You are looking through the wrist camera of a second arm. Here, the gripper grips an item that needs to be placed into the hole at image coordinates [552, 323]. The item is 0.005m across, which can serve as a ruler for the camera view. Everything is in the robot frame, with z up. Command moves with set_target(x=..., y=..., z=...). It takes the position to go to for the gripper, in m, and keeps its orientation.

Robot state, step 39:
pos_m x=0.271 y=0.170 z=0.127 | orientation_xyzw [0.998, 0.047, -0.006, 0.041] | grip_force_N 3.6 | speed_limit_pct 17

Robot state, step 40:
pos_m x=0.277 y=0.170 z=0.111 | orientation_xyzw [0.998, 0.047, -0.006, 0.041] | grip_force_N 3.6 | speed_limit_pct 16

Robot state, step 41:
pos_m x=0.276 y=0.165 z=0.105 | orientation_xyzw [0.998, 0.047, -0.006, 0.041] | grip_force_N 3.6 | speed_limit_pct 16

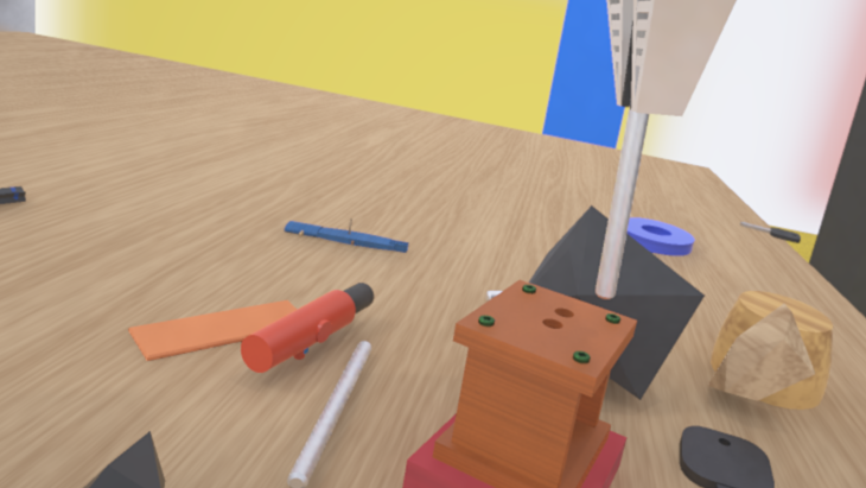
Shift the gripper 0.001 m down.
set_target(x=0.276, y=0.165, z=0.104)
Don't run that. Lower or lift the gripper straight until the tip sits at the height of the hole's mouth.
set_target(x=0.276, y=0.165, z=0.095)
